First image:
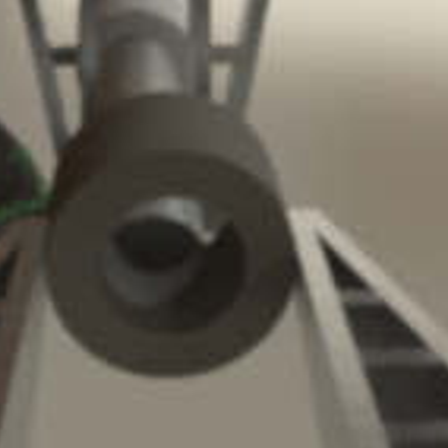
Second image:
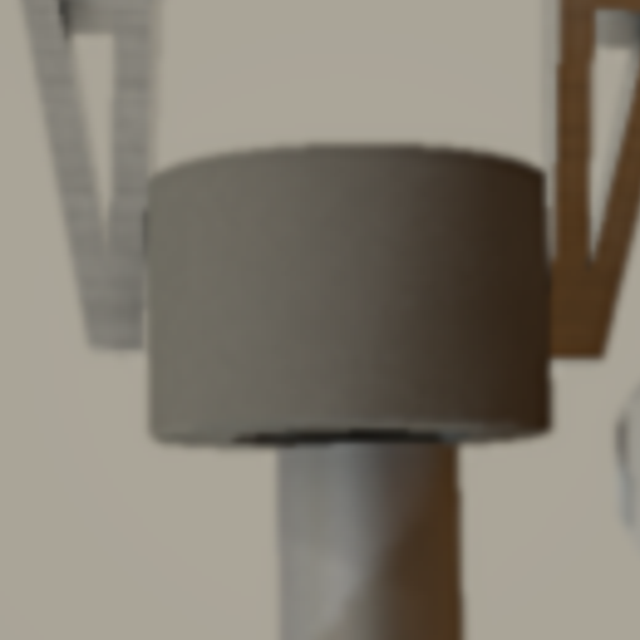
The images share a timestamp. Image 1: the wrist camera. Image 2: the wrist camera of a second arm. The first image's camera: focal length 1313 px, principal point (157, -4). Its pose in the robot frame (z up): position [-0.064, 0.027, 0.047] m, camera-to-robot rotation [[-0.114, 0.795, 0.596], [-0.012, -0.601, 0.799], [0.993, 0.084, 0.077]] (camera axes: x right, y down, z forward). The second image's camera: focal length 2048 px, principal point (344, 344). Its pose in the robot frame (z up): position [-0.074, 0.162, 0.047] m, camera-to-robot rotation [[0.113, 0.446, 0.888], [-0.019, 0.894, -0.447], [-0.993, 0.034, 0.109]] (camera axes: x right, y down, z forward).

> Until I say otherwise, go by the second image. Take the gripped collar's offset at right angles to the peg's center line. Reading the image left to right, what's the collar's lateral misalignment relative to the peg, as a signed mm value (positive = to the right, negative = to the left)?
-0.9 mm

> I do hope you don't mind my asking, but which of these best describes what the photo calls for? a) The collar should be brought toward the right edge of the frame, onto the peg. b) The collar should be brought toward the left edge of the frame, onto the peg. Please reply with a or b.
a

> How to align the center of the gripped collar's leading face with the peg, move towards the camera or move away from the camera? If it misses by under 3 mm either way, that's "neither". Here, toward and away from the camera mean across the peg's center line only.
away

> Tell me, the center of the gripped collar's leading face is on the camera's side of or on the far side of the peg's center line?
camera's side
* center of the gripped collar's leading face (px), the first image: (163, 196)
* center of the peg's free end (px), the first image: (154, 265)
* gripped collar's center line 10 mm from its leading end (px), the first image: (169, 245)
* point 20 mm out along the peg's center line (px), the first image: (164, 381)
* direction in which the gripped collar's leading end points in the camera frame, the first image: [-0.05, -0.29, 0.96]
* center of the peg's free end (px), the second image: (368, 449)
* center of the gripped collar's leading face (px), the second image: (351, 438)
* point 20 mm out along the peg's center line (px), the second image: (361, 110)
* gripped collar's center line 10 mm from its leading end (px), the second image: (347, 256)
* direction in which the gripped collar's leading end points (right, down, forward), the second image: [0.02, 0.99, -0.11]
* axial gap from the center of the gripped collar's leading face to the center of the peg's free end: 0.01 cm
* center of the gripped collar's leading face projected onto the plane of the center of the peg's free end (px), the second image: (351, 441)
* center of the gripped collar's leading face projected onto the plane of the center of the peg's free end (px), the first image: (163, 196)

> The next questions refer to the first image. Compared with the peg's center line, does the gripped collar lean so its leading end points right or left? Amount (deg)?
0.0 degrees
